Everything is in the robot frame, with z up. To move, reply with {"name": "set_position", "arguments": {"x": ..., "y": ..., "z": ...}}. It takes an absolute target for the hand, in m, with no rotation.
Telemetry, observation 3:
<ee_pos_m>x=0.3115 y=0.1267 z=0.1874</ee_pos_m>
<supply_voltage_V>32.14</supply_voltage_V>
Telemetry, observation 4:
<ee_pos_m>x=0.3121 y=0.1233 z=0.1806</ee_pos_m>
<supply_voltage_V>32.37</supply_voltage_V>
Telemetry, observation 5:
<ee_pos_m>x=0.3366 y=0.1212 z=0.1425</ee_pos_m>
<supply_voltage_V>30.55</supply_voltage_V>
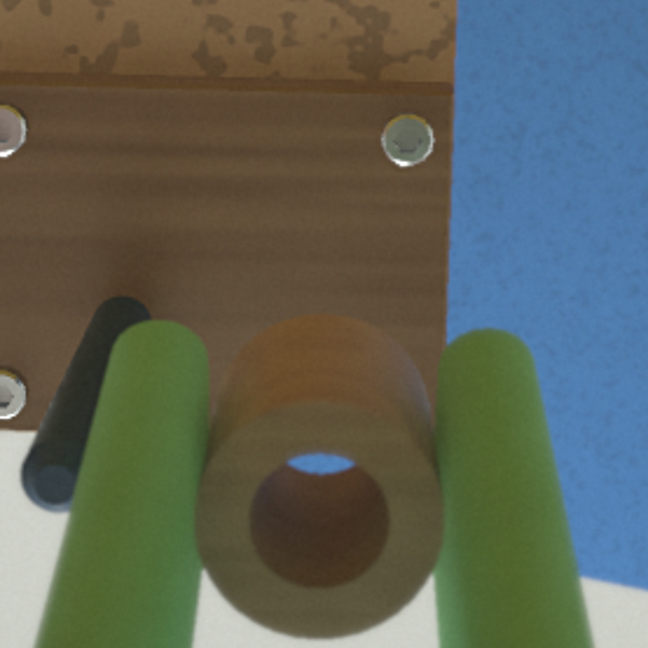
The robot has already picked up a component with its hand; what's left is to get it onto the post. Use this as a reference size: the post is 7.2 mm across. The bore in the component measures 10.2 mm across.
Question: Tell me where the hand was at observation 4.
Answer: x=0.3121 y=0.1233 z=0.1806
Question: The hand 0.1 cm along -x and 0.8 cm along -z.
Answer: {"name": "set_position", "arguments": {"x": 0.3356, "y": 0.1212, "z": 0.1345}}
